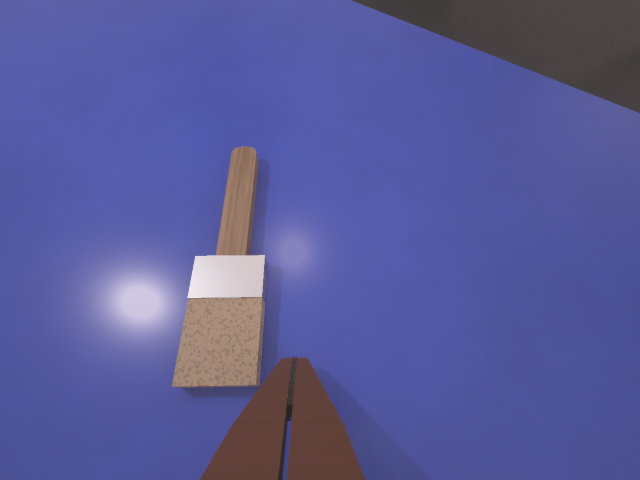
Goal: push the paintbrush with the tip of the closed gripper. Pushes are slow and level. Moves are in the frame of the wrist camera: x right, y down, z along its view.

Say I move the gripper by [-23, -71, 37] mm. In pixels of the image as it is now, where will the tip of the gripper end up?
[264, 229]

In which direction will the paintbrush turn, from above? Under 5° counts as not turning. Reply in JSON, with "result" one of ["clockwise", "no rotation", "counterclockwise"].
{"result": "no rotation"}

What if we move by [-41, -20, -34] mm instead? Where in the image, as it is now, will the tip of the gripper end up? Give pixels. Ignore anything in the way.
[188, 348]

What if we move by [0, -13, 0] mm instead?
[294, 338]

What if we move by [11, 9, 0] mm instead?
[316, 380]
